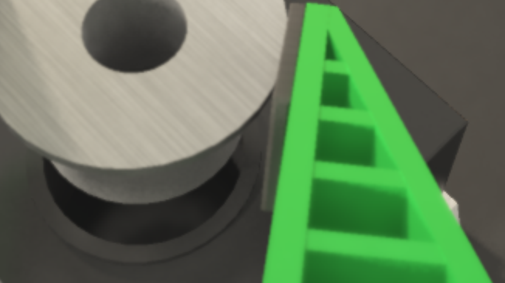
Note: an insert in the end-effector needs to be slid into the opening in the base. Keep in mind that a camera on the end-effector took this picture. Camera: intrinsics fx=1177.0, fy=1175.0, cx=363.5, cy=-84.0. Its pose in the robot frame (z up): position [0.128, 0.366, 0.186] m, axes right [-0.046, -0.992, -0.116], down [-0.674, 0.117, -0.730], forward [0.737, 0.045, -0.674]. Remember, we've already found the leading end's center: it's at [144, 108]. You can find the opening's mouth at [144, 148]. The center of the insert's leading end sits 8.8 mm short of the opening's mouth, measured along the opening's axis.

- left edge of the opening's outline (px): [43, 166]
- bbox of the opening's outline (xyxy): [42, 61, 244, 244]
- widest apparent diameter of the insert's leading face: 208 px
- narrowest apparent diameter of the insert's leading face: 179 px
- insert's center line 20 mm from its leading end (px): [135, 32]
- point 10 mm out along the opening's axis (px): [140, 118]
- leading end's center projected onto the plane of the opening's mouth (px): [147, 135]
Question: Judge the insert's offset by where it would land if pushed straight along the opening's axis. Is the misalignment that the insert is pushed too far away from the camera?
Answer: Yes
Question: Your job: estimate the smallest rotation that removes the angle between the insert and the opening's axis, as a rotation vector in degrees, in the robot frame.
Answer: [0, -2, 0]
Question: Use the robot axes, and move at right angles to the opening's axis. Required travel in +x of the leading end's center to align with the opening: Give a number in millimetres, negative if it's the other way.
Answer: -2
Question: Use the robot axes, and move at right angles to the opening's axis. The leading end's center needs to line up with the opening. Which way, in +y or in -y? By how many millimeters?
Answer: 0 mm
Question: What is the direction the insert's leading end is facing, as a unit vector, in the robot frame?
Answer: [0.17, 0.20, -0.97]
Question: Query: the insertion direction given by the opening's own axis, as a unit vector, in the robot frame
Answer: [0.20, 0.19, -0.96]
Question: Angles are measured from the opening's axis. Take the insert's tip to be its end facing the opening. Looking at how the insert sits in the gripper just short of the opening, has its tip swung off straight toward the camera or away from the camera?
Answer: Its tip has swung 2° toward the camera.
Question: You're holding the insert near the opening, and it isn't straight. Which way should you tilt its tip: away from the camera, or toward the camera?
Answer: away
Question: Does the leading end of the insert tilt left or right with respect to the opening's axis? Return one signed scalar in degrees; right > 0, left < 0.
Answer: -1
